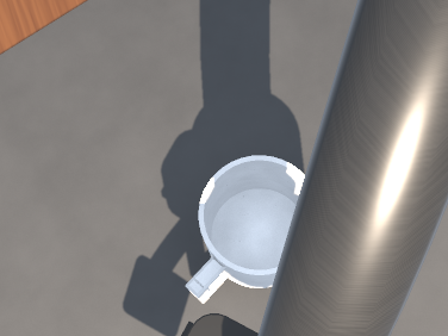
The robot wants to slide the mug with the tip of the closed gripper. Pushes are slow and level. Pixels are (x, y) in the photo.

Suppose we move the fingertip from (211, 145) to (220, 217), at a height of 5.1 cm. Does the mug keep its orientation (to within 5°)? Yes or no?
No
